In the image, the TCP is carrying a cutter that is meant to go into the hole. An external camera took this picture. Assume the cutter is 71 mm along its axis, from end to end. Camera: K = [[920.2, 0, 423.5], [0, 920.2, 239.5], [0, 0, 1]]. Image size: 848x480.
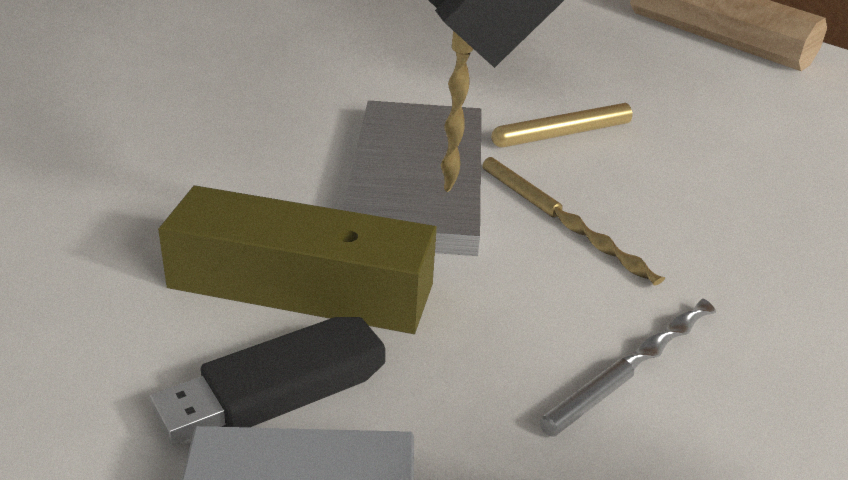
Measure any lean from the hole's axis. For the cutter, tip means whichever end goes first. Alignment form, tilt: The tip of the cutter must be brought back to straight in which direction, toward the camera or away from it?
The tip must be brought back 8.8° toward the camera.

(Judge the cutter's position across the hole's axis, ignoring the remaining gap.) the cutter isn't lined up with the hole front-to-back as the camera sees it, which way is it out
back, away from the camera

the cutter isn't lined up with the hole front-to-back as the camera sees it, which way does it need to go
forward, toward the camera
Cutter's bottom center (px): [448, 185]
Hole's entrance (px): [348, 236]
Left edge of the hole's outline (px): [337, 235]
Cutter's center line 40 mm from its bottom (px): [462, 45]
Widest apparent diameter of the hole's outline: 20 px
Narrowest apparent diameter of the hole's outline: 12 px
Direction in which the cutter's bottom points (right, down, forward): [-0.06, 0.71, 0.70]
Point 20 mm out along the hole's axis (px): [348, 165]
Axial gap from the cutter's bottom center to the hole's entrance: 0.0099 m
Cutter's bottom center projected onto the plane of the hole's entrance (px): [445, 218]
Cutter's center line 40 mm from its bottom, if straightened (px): [460, 31]
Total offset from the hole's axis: 0.0257 m
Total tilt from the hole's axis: 8.9°
